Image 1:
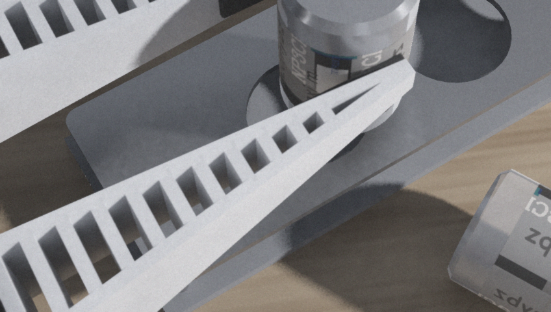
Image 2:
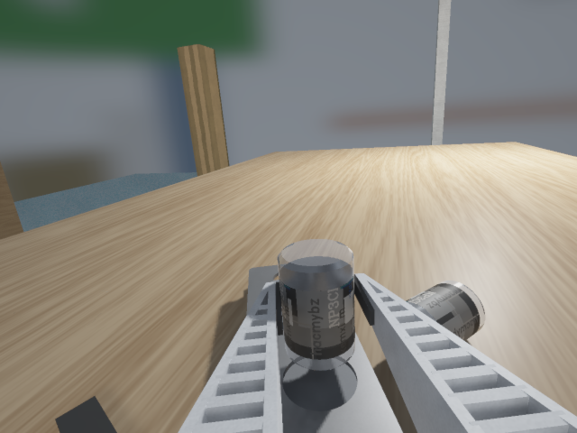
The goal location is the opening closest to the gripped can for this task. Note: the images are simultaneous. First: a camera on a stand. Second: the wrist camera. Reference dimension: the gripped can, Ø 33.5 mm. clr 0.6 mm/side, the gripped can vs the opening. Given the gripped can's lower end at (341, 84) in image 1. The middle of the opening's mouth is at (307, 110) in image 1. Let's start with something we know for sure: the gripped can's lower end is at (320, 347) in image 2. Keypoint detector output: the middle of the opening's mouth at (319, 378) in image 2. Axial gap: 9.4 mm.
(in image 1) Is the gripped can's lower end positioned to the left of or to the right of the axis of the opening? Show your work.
Bottom at (341, 84), opening at (307, 110)
Gap along the axis ≈ 9.4 mm
Pushed straight in, it lands at (339, 102)
Its miss has a component of 31.6 px right
Scale that way ≈ 3.57 px/mm
Offset = 31.6 / 3.57 = 8.9 mm
Final answer: Right
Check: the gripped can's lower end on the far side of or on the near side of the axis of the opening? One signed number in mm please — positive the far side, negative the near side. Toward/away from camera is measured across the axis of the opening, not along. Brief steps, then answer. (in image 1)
Image 1: bottom at (341, 84), opening at (307, 110)
Image 2: bottom at (320, 347), opening at (319, 378)
Let g be the gap along the axis, d the offset away from image 1's camera, and s the offset to the right in image 1
s ≈ 8.8 mm
In image 1 it looks 7.0 mm out along the axis: 0.49 g + 0.87 d - 0.03 s = 7.0
In image 2 it looks 13.2 mm out along the axis: 0.72 g + 0.31 d + 0.62 s = 13.2
Solving: g = 9.5 mm, d = 3.0 mm
Final answer: +3.0
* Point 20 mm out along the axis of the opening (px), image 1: (308, 72)
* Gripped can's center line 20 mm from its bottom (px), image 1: (344, 44)
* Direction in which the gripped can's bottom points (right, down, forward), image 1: [0.02, 0.45, 0.89]
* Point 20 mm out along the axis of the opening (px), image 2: (317, 341)
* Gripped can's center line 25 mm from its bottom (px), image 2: (317, 302)
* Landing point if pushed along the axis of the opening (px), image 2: (321, 363)
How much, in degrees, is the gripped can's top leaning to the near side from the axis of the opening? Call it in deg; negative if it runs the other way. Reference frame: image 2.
0
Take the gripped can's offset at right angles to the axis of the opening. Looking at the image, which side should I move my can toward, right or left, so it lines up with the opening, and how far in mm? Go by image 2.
Left, 1.2 mm
